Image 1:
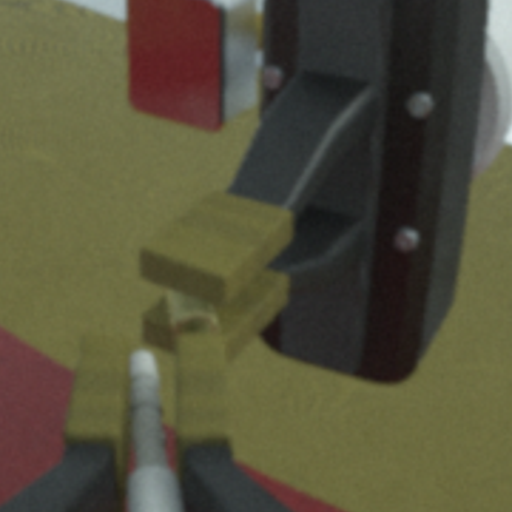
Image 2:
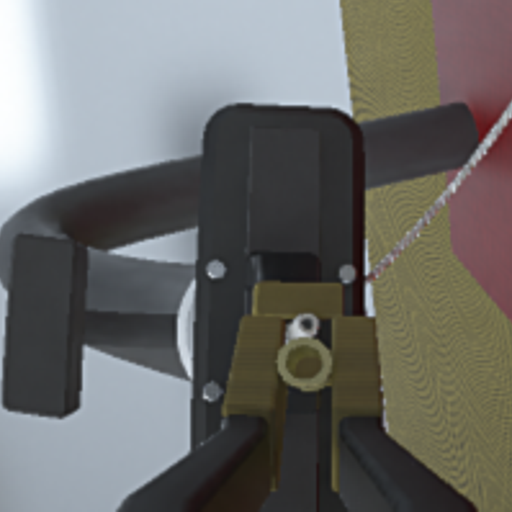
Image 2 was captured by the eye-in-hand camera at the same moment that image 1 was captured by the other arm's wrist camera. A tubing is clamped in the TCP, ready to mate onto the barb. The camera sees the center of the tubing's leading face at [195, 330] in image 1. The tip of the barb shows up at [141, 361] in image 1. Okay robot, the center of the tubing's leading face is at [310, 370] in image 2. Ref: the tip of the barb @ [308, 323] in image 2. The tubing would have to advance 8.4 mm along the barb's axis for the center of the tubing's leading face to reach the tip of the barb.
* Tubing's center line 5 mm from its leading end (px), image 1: [192, 312]
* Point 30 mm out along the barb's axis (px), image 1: [134, 275]
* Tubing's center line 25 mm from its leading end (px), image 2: [304, 362]
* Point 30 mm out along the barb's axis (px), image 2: [325, 305]
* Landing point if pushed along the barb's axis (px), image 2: [306, 371]
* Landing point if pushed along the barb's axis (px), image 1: [201, 356]

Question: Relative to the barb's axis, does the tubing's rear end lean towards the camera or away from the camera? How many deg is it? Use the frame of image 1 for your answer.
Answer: Towards, 7 deg

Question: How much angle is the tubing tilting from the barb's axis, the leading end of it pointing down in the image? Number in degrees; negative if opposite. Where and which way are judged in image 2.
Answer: 0
